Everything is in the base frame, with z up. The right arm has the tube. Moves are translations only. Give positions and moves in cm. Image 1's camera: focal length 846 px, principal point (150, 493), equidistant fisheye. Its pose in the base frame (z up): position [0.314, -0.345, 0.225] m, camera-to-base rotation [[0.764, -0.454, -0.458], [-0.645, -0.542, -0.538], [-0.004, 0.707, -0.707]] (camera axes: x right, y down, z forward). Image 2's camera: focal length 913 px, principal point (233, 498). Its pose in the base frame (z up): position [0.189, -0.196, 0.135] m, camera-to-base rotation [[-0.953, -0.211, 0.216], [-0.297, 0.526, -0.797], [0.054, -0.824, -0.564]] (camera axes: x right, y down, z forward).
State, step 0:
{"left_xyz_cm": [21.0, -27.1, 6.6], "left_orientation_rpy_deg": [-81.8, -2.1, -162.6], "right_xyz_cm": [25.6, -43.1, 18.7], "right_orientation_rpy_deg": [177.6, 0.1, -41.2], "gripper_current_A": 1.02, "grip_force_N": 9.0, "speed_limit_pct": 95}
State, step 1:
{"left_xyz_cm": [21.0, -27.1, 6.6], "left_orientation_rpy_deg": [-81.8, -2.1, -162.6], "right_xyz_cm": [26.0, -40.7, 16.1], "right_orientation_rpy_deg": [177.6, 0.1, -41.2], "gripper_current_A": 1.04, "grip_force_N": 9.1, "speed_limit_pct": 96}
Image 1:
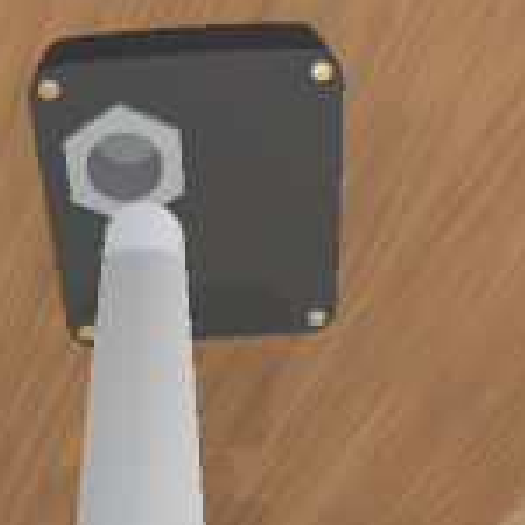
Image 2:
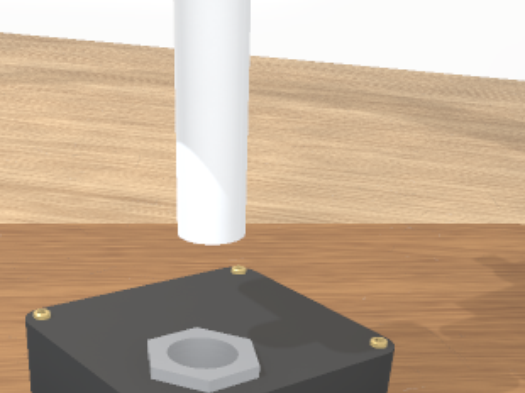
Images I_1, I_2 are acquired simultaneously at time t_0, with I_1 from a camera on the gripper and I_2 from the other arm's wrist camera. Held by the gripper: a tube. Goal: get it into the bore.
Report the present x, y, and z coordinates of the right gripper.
[26.0, -40.7, 16.1]
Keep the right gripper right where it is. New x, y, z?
[26.0, -40.7, 16.1]
